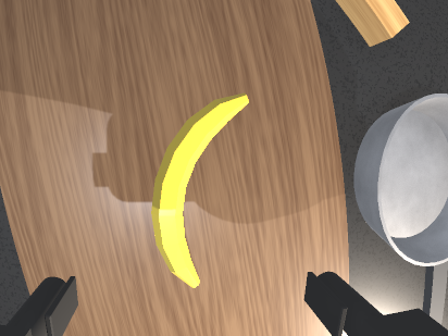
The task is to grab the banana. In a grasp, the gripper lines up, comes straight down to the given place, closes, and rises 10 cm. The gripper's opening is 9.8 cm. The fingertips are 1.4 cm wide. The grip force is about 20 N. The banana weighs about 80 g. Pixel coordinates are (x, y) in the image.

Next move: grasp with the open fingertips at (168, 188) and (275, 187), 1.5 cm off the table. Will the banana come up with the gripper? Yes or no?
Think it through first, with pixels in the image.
Way in: a finger hits the banana at (168, 184).
Answer: No
